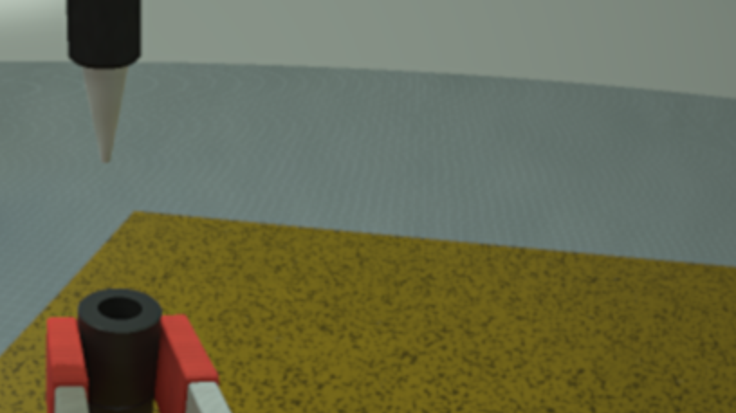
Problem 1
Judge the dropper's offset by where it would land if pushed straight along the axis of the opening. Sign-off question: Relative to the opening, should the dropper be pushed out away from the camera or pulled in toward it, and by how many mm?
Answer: Out away from the camera, 13 mm

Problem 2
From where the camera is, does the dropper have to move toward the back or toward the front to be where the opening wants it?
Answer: back

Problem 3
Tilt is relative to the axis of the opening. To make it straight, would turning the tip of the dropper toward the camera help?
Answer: Yes

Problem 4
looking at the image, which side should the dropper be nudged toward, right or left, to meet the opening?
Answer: right

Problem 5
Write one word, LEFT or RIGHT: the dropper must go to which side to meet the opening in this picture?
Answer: RIGHT
